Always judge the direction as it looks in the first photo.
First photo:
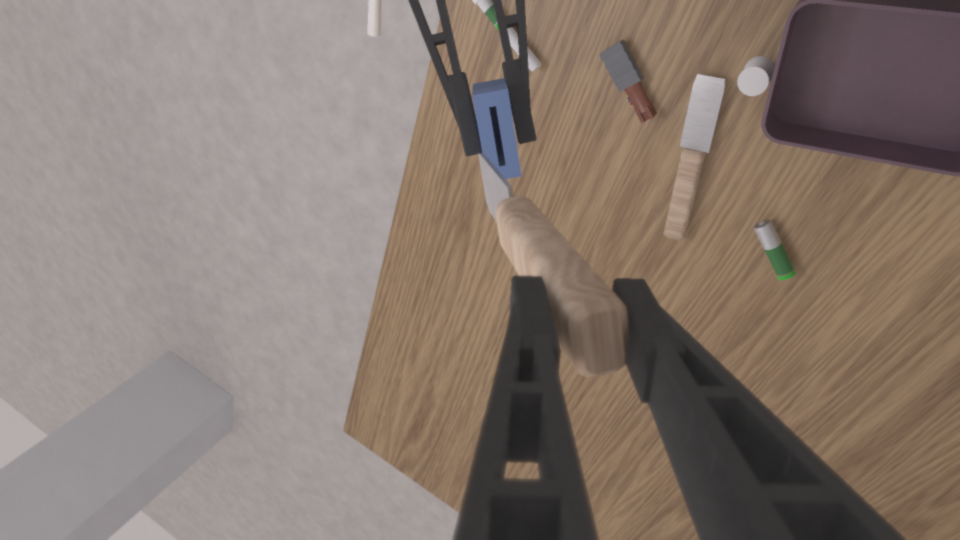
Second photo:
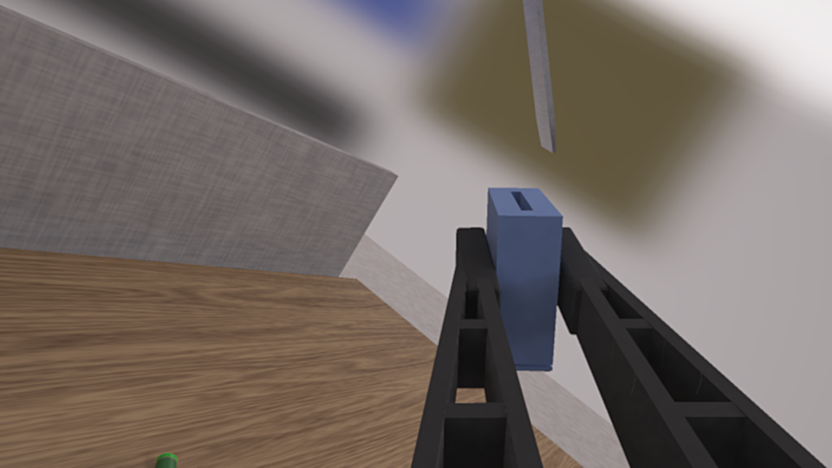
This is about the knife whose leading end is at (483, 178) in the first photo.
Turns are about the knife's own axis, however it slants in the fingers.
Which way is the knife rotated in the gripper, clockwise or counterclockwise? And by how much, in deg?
11° counterclockwise

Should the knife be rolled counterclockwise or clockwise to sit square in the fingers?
clockwise
